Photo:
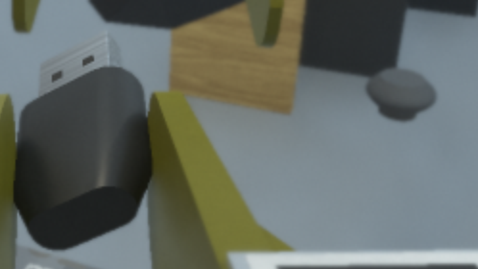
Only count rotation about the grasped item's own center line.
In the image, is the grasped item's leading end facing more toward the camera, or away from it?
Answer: Away

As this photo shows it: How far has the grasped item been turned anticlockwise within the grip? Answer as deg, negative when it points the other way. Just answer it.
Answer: 31.1

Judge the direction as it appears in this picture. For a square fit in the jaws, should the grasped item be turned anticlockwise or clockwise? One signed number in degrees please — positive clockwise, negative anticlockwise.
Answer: 31.1
